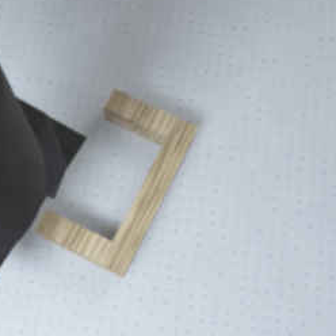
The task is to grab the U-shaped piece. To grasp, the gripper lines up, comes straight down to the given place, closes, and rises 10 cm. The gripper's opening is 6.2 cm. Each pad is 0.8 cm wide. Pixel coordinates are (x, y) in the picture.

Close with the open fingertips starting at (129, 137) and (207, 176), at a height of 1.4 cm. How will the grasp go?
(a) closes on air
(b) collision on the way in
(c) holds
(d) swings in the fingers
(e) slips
c
